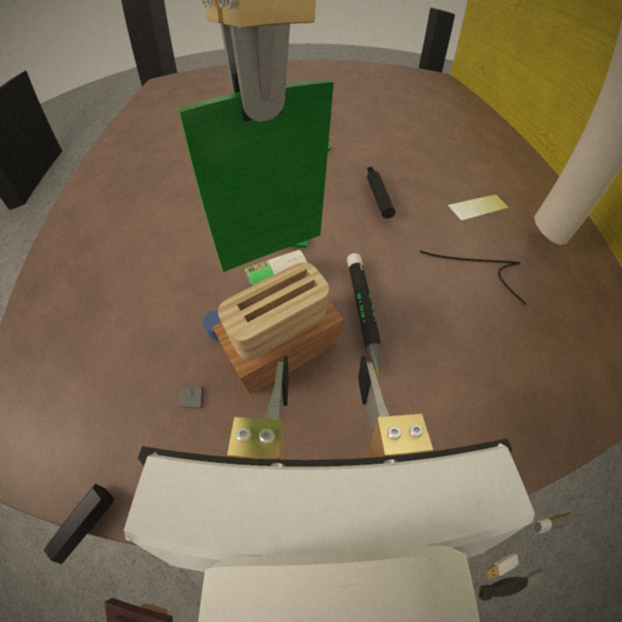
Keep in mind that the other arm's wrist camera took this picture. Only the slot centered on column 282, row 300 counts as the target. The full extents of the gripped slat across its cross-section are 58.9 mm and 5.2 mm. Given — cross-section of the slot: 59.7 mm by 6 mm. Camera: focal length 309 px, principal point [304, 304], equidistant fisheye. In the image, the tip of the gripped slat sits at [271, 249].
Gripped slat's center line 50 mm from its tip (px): [265, 175]
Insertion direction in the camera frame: [-0.01, 0.51, 0.86]
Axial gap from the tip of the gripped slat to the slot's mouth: 60 mm
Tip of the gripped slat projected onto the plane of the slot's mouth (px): [278, 304]
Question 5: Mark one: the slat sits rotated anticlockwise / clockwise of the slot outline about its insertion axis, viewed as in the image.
clockwise
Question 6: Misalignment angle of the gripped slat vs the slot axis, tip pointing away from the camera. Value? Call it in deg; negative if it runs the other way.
0
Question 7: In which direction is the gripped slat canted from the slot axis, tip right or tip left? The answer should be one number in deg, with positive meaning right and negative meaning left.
-1
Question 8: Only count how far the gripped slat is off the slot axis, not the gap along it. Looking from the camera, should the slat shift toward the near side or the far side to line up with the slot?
Far side
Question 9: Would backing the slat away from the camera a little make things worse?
No
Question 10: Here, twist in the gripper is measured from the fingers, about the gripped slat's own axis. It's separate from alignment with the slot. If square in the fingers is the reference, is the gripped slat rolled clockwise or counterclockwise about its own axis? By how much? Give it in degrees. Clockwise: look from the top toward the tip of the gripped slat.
0 degrees
